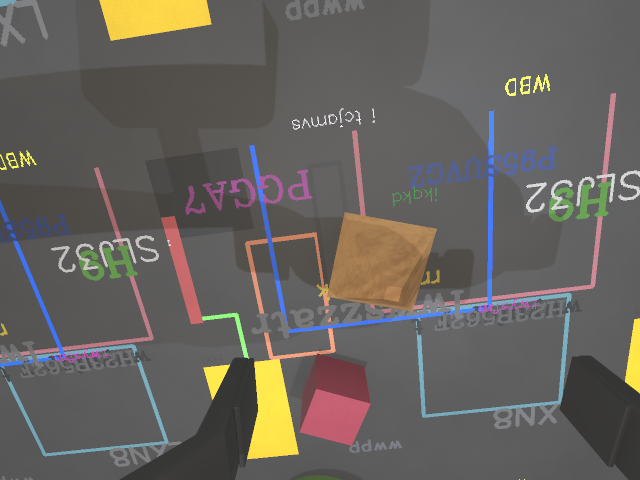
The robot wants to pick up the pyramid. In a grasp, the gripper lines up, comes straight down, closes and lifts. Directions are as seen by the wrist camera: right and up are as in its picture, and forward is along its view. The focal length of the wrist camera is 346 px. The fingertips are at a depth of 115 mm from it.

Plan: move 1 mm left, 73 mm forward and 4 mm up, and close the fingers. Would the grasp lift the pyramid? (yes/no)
no

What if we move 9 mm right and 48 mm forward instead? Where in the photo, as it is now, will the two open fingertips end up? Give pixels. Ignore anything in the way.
(294, 342) and (512, 340)

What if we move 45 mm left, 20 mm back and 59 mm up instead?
(79, 201) and (449, 197)
